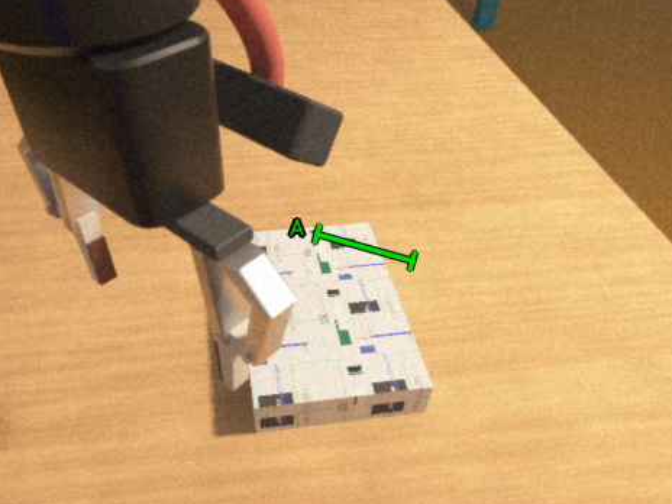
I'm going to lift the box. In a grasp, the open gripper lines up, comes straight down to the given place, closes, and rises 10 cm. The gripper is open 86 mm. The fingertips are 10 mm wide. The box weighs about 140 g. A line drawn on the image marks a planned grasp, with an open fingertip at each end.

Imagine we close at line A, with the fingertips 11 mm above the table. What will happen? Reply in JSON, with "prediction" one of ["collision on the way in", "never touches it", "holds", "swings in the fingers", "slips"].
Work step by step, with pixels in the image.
Open fingertips: [317, 234] and [412, 260]
Way in: clear.
The fingers overlap it by 18 mm from their tips.
They meet a corner or a slope.
That's too steep for friction to hold.
Answer: {"prediction": "slips"}
